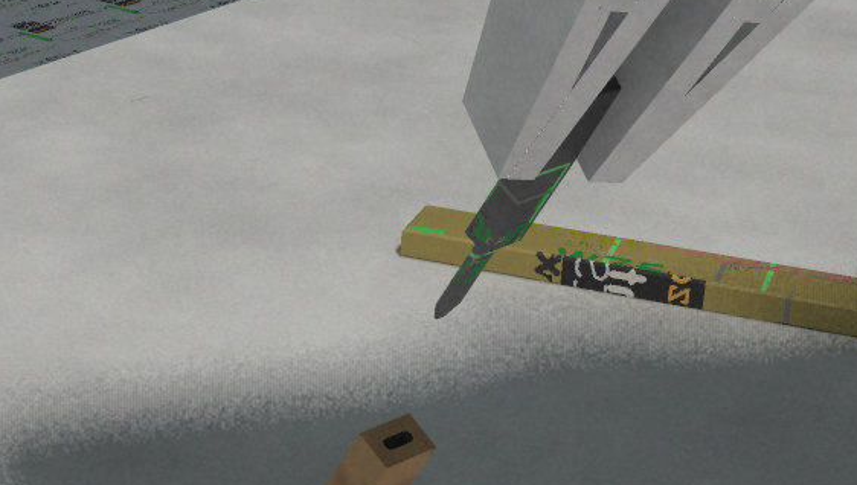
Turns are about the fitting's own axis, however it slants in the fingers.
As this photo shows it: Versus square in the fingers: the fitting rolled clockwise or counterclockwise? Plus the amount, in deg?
23° counterclockwise

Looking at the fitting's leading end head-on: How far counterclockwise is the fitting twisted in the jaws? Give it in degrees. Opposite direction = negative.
-23

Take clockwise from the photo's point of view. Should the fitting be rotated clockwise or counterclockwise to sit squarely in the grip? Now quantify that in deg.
23° clockwise

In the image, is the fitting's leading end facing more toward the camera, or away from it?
Away

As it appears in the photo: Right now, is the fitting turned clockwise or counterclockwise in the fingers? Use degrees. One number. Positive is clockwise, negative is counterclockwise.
-23
